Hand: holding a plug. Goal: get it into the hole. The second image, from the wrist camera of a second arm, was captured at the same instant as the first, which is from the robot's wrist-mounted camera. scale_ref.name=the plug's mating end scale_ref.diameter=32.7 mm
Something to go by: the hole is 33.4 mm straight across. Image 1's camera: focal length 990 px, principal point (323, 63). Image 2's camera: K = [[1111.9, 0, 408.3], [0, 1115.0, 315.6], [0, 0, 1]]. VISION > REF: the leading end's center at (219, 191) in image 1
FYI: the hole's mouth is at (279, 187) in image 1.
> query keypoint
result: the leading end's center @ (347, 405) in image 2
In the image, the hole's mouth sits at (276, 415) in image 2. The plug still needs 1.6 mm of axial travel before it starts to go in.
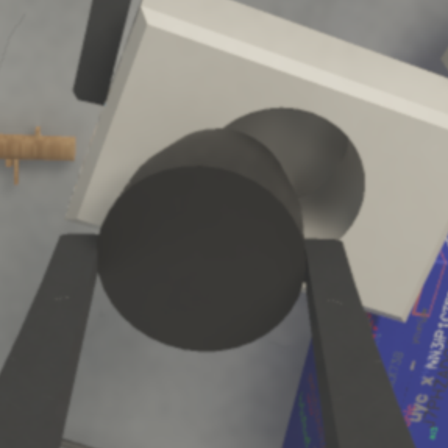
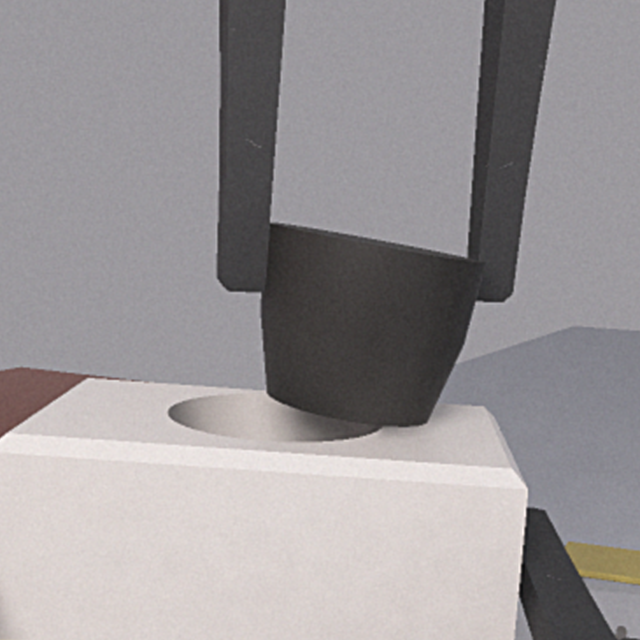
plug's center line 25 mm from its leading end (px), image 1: (202, 258)
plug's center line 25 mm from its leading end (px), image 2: (376, 250)
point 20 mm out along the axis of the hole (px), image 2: (285, 287)
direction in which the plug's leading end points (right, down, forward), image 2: [-0.18, 0.98, 0.08]
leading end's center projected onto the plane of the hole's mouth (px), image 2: (347, 415)
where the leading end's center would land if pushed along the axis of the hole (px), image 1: (219, 187)
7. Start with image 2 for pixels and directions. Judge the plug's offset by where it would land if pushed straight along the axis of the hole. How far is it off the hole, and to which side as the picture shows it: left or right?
11.0 mm to the right
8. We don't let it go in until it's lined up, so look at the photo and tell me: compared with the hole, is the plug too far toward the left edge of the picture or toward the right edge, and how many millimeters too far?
Toward the right edge, 11.0 mm
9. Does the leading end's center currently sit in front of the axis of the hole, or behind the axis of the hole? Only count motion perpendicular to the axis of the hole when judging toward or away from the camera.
behind
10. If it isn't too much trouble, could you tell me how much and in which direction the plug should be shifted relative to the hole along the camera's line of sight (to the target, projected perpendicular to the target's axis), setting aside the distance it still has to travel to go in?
3.3 mm toward the camera
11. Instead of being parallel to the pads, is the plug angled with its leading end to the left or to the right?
left
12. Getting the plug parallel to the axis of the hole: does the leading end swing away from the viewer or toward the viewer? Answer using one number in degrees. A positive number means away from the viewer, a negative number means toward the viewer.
2
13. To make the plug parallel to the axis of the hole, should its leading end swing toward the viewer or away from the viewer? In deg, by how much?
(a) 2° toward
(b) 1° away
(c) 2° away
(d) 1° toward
c
